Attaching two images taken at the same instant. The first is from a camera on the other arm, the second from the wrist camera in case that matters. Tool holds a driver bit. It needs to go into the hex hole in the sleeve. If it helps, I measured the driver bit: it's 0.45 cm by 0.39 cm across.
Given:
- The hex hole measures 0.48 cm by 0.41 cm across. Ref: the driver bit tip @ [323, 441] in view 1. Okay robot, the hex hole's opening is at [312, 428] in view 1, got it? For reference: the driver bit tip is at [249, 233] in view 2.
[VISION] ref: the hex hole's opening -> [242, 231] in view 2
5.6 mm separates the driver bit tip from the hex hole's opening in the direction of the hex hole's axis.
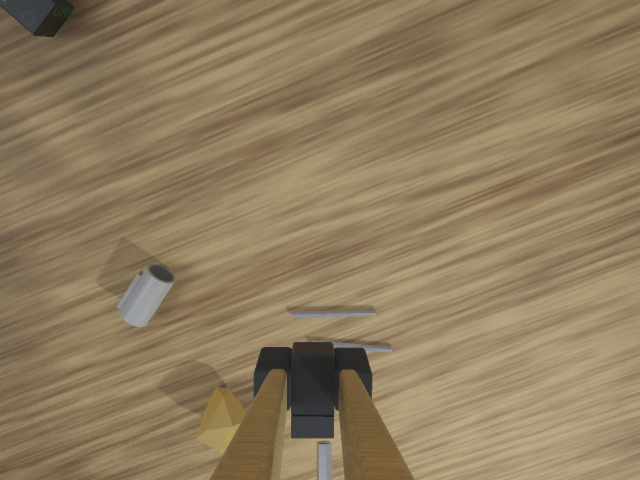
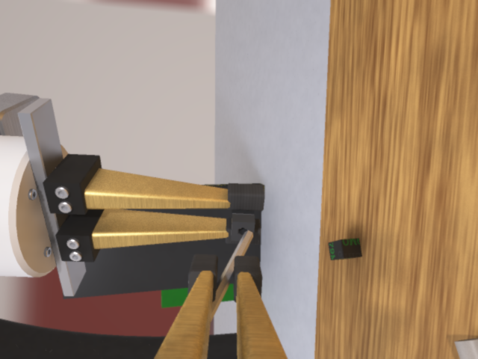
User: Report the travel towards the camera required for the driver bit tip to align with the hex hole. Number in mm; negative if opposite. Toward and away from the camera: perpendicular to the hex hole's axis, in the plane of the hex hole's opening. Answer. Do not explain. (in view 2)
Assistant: -3

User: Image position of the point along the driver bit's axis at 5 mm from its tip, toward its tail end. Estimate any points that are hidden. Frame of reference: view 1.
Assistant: [324, 459]

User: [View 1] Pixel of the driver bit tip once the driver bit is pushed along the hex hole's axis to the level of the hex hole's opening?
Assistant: [324, 423]

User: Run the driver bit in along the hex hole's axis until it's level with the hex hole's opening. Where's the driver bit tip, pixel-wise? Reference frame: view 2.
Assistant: [248, 226]

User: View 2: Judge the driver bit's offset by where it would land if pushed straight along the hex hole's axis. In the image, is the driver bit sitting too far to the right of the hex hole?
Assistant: Yes

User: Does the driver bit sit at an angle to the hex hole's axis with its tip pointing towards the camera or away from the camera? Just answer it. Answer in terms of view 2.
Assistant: Away

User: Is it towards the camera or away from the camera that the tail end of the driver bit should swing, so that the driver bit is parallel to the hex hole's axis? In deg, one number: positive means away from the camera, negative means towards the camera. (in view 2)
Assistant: 3

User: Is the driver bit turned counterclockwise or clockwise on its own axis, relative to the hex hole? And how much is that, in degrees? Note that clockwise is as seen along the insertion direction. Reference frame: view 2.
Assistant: Counterclockwise, 13 deg

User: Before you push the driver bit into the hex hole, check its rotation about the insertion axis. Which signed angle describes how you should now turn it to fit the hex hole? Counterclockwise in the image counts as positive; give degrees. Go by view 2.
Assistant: -13°

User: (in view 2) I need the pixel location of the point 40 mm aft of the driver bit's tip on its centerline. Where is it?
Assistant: [218, 293]

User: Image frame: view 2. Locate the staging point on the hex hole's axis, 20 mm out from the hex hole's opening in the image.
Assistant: [243, 259]

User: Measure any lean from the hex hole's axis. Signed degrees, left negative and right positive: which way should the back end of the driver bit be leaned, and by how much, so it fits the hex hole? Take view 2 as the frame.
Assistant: +18°

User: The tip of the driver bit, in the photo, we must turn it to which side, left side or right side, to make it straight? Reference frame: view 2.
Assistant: left

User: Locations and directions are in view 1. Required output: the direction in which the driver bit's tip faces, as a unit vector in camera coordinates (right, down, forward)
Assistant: [-0.01, -0.98, 0.19]
